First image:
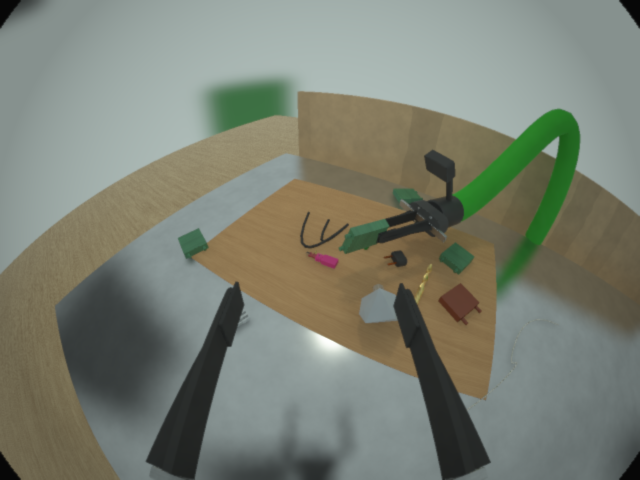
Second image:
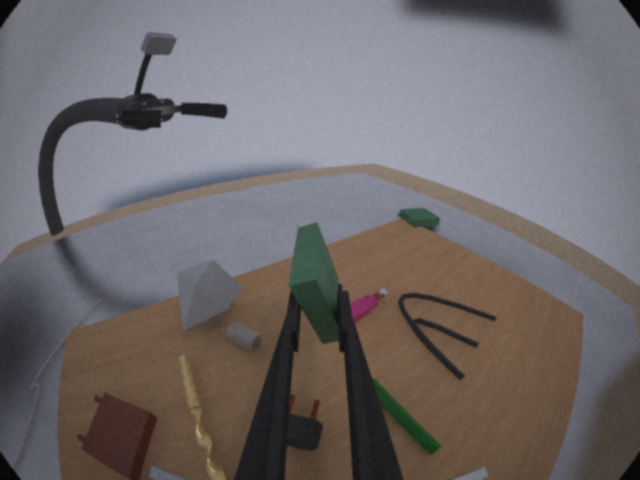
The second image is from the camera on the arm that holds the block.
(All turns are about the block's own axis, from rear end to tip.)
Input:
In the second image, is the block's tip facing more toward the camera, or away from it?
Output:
away
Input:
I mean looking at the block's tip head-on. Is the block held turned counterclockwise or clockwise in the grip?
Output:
clockwise
